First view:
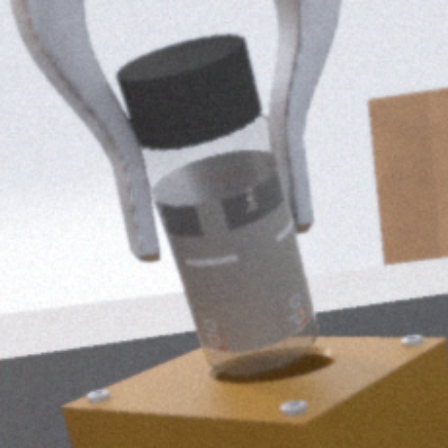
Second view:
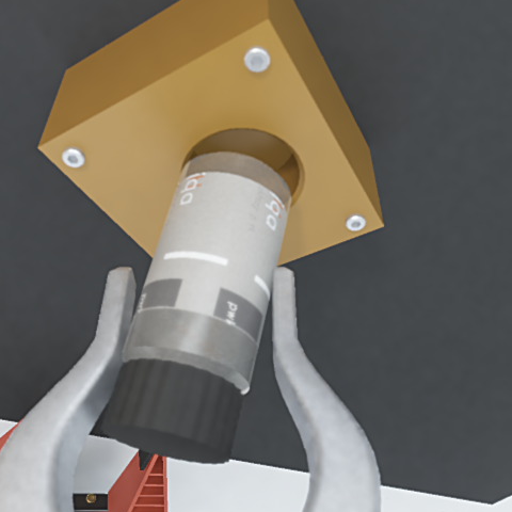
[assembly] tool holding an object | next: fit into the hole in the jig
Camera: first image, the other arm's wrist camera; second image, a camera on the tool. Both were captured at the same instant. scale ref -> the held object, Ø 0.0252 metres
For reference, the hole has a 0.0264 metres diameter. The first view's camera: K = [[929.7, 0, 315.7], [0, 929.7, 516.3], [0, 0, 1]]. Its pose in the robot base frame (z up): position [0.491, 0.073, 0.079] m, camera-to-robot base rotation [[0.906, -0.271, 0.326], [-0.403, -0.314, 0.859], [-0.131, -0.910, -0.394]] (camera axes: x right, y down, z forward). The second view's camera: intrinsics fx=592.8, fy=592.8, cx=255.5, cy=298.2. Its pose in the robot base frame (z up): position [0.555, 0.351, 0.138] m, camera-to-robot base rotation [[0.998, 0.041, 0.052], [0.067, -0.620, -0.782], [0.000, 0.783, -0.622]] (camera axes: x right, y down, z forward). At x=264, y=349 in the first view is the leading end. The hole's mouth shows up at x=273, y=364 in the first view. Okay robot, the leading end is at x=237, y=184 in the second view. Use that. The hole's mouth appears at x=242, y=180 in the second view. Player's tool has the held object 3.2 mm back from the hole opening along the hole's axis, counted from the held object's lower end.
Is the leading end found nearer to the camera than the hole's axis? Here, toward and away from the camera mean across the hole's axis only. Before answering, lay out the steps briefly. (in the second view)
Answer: The second view: leading end at x=237, y=184, hole at x=242, y=180
The first view: leading end at x=264, y=349, hole at x=273, y=364
Let g be the gap along the axis, d the offset away from the second view's camera, and s the offset to the right in the second view
s ≈ -1.2 mm
In the second view it looks 0.9 mm out along the axis: 0.65 g + 0.76 d = 0.9
In the first view it looks 3.4 mm out along the axis: 0.97 g - 0.22 d + 0.08 s = 3.4
Solving: g = 3.2 mm, d = -1.6 mm
So: Yes
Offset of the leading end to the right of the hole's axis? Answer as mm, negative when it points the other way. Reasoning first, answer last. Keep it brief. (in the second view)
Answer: Leading end at x=237, y=184, hole at x=242, y=180
Gap along the axis ≈ 3.2 mm
Pushed straight in, it lands at x=238, y=174
Its miss has a component of 5.1 px to the left
Scale that way ≈ 4.35 px/mm
Offset = 5.1 / 4.35 = 1.2 mm
So: -1.2
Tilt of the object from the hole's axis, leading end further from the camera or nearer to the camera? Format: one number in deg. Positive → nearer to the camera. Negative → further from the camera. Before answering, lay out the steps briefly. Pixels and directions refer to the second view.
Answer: If it were straight, the object would be seen about 41° from end-on
It's seen about 54° from end-on
Its rear end leans 54 - 41 = 13° further from the camera, so its leading end points nearer to the camera
So: +13
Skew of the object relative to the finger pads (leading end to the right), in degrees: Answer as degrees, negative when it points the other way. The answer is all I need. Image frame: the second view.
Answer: +12
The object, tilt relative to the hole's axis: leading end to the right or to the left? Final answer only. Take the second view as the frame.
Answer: Right
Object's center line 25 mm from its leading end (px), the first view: x=233, y=241
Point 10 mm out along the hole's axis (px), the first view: x=266, y=318
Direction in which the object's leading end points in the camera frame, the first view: [0.21, 0.75, 0.63]
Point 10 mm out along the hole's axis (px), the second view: x=242, y=210
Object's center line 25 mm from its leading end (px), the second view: x=211, y=279
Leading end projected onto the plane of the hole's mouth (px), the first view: x=266, y=364
